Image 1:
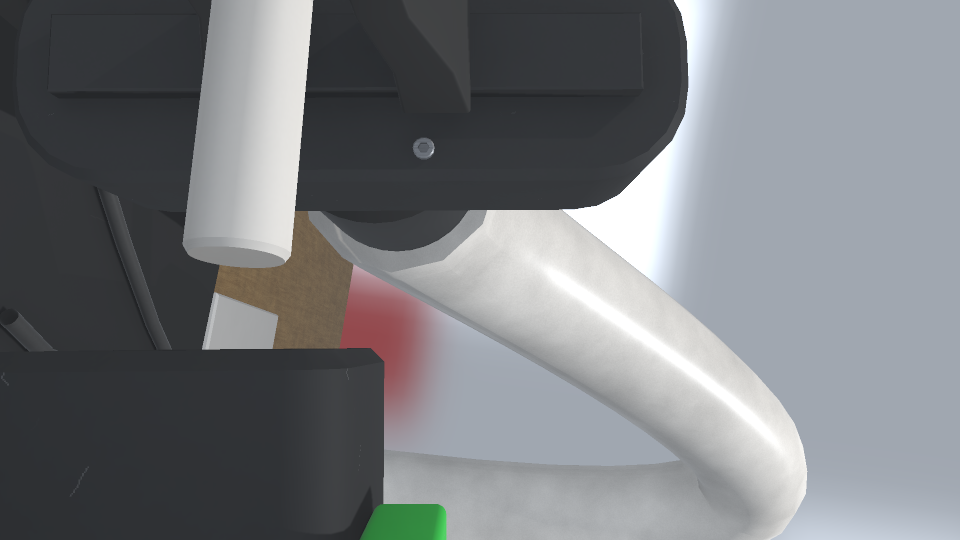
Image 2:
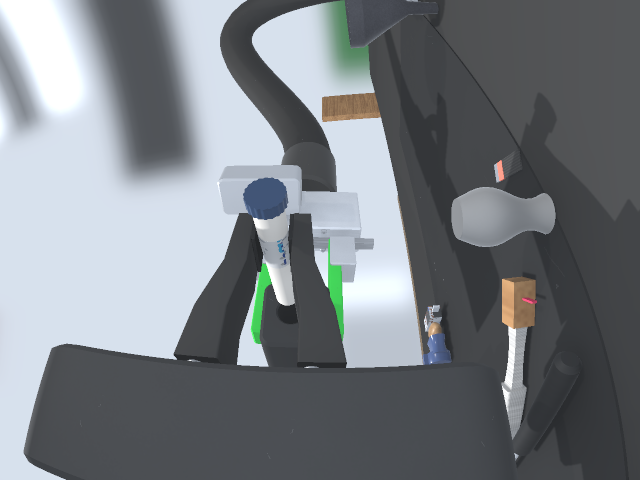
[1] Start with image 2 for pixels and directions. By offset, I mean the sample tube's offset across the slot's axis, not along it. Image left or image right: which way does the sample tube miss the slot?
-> Image left

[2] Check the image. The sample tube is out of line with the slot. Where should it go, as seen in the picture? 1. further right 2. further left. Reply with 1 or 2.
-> 1

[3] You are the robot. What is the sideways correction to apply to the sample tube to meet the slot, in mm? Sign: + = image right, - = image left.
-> +0.9 mm

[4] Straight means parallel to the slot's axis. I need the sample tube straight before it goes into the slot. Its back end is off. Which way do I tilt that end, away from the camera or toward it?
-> Away from the camera.

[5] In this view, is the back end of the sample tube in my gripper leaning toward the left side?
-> Yes

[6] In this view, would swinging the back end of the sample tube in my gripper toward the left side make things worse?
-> Yes

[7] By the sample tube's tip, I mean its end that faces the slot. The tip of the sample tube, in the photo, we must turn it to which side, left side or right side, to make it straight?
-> left

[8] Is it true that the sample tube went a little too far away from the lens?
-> Yes

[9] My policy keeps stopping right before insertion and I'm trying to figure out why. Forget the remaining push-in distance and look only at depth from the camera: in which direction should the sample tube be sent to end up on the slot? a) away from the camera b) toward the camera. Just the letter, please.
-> b

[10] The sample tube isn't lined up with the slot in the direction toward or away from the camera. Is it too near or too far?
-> Too far
